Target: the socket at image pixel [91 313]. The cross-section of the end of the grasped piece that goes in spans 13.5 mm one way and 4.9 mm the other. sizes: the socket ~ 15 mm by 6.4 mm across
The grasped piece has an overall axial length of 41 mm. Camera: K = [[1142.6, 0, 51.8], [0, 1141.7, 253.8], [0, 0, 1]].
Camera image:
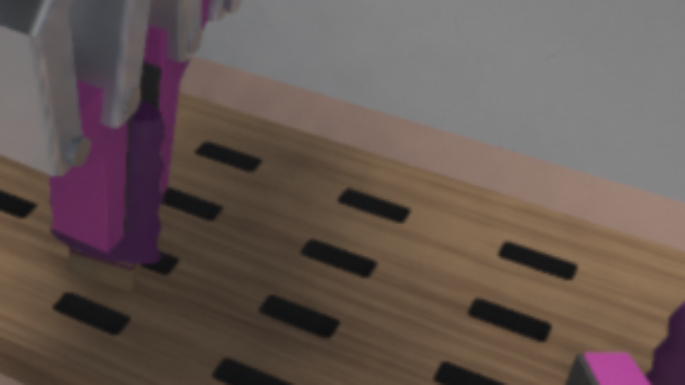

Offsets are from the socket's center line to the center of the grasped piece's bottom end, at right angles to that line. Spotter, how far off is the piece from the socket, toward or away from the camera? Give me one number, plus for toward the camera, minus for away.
-8 mm
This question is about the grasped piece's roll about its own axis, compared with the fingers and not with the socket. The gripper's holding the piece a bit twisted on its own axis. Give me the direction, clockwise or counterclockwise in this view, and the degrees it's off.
Counterclockwise, 8°
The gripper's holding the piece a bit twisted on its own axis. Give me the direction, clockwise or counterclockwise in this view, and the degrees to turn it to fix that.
Clockwise, 8°
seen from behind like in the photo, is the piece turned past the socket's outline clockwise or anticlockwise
anticlockwise
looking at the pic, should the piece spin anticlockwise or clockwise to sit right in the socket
clockwise
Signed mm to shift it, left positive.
2 mm
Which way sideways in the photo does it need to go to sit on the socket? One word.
left
